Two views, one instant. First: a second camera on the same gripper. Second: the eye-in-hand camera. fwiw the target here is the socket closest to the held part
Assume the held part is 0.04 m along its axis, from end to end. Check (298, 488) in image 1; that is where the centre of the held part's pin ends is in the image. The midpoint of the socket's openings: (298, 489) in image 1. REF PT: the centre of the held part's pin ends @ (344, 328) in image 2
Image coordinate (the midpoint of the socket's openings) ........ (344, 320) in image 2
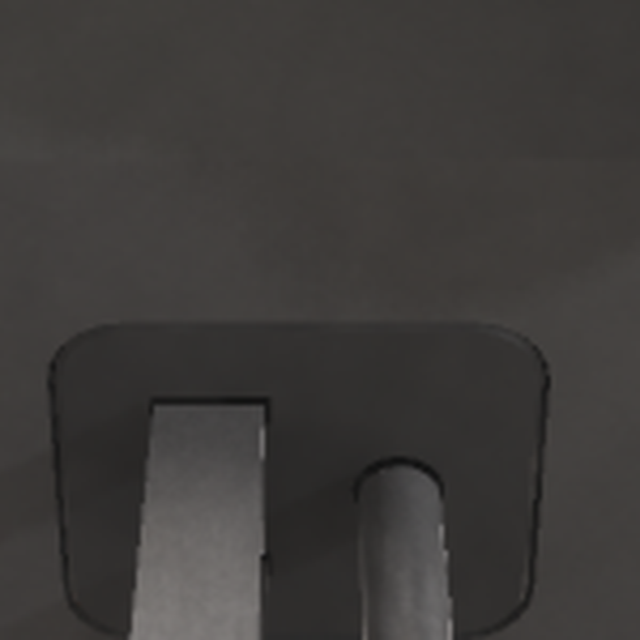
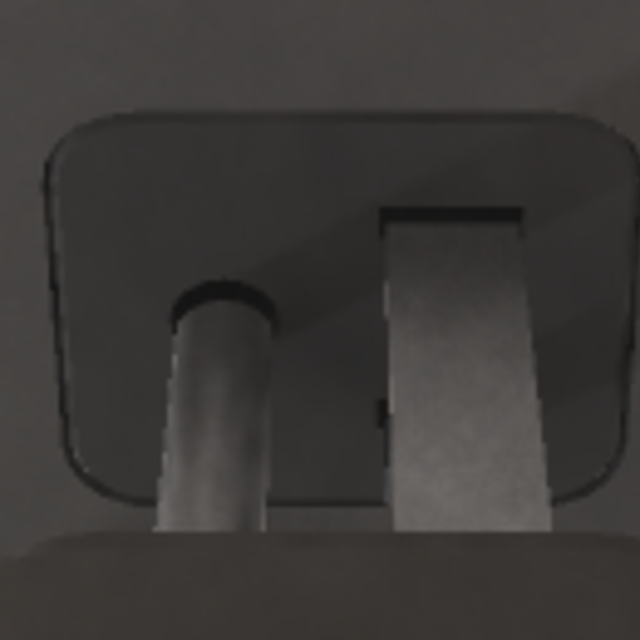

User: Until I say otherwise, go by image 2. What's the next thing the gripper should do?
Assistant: It's lined up and straight, so slide it straight in.
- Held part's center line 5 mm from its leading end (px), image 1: (298, 574)
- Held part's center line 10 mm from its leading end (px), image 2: (344, 530)
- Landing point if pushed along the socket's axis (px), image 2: (344, 325)
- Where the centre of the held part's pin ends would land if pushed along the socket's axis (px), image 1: (298, 485)
